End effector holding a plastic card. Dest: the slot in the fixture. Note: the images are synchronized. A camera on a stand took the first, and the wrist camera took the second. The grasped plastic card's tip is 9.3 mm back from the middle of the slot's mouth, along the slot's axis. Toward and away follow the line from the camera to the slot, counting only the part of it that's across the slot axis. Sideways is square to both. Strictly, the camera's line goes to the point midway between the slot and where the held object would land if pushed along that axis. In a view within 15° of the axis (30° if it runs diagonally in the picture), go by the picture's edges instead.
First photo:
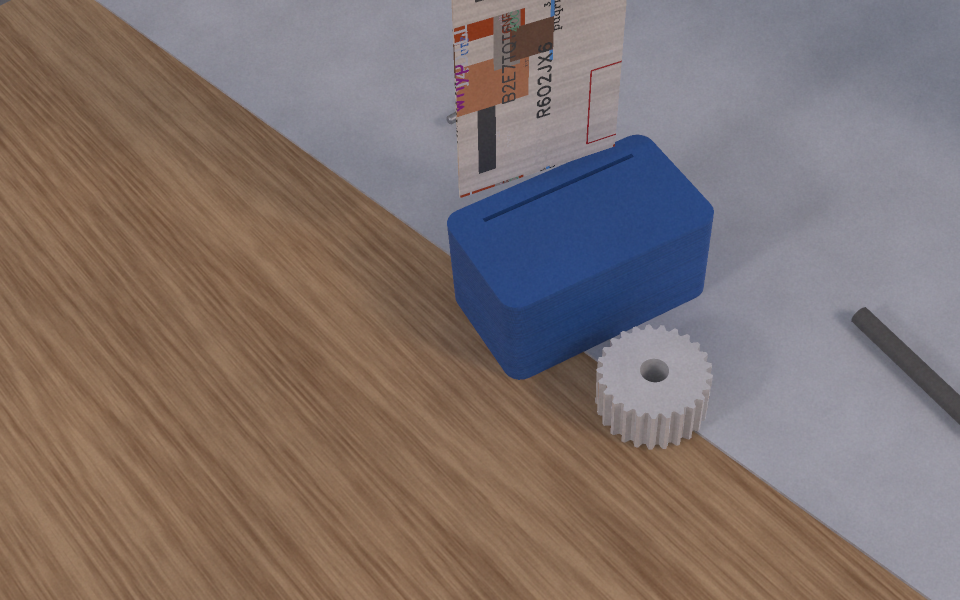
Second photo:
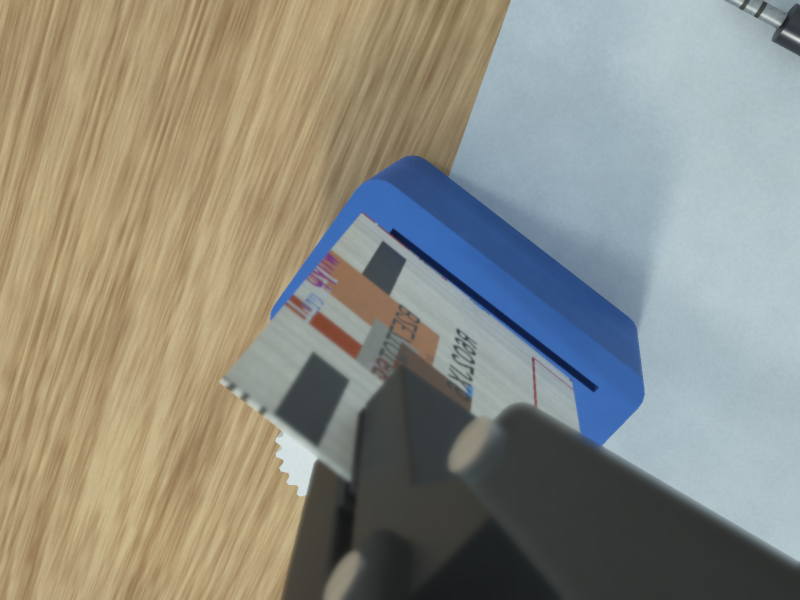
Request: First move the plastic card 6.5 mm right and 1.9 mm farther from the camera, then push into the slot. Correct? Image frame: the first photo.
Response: No. Swing the plastic card's back end 2 deg left and 5 deg closer to the camera, pivoting on its tip. Twist it 2 deg counterclockwise, as seen from its back end. Then make that move, and guide it straight in.
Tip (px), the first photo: [538, 171]
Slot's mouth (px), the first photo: [559, 187]
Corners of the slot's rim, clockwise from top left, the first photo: [484, 217], [629, 154], [632, 157], [487, 221]
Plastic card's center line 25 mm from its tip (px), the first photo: [539, 106]
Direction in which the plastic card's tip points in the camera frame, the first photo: [0.02, 0.69, 0.73]
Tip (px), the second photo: [467, 298]
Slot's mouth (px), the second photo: [493, 310]
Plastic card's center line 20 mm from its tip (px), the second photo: [461, 331]
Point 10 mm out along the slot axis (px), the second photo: [488, 325]
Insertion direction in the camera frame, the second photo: [0.21, -0.29, 0.93]
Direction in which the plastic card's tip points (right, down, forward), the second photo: [0.13, -0.29, 0.95]
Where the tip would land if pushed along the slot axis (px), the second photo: [473, 285]
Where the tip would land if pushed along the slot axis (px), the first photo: [539, 191]

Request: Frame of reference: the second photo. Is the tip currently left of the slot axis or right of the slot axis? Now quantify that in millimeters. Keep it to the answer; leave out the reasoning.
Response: 5.9 mm left

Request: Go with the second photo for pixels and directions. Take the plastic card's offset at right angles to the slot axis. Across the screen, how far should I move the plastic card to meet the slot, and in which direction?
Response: 5.9 mm to the right
